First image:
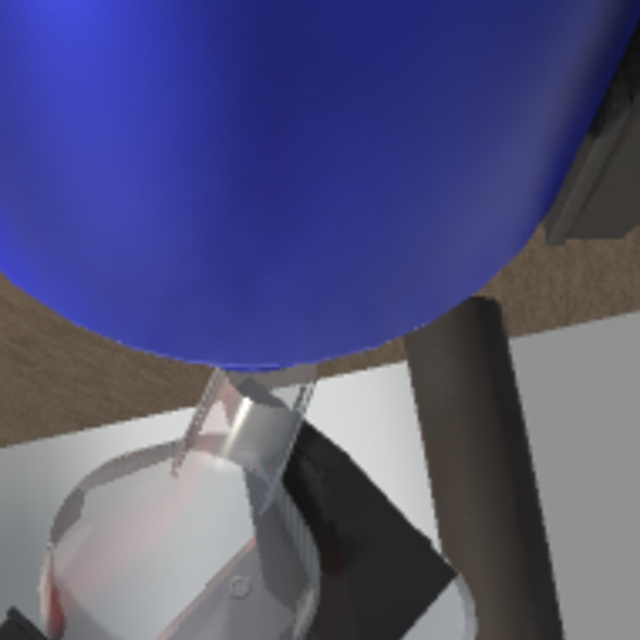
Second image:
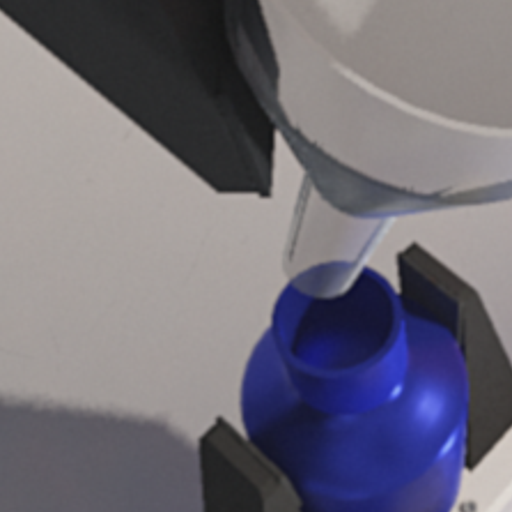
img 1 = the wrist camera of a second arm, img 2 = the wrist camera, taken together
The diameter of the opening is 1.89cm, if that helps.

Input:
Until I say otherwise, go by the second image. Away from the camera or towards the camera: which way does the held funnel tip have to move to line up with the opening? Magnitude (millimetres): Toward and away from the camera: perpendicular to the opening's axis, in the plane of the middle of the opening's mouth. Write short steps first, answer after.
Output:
The second image: tip at (318, 264), opening at (337, 317)
The first image: tip at (270, 366), opening at (252, 261)
Let g be the gap along the axis, d the offset away from the second image's camera, and s the offset to the right in the second image
s ≈ -0.7 mm
In the second image it looks 7.8 mm out along the axis: 0.47 g + 0.88 d = 7.8
In the first image it looks 11.2 mm out along the axis: 0.45 g - 0.76 d + 0.47 s = 11.2
Solving: g = 21.3 mm, d = -2.5 mm
So: 2.5 mm away
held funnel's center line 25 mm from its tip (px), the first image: (220, 486)
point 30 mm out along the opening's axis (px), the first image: (252, 380)
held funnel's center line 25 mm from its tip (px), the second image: (366, 162)
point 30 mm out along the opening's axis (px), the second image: (311, 215)
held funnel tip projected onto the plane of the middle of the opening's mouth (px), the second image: (336, 331)
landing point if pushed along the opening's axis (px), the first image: (273, 278)
